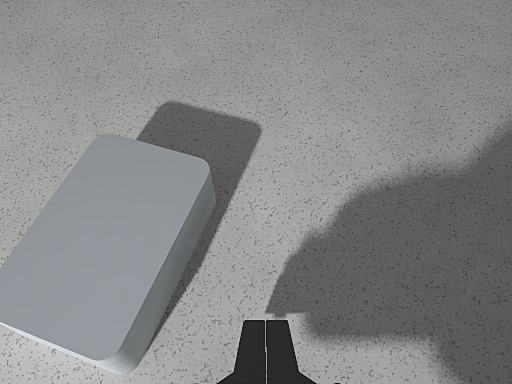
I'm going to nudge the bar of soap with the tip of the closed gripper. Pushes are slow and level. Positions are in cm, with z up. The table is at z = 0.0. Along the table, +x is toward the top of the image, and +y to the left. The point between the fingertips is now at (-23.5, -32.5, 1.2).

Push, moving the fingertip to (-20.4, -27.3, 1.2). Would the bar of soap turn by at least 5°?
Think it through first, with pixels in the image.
The push goes from (265, 330) to (137, 254).
In the image, it goes mostly left.
The center of mass is at (114, 243).
The push's line passes through the center of mass.
Pushing left, through the center of mass, slides it with almost no turn.
Answer: No.

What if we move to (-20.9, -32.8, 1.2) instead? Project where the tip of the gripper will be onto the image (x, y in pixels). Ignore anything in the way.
(272, 264)

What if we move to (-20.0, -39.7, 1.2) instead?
(441, 244)

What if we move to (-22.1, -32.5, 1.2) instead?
(265, 294)
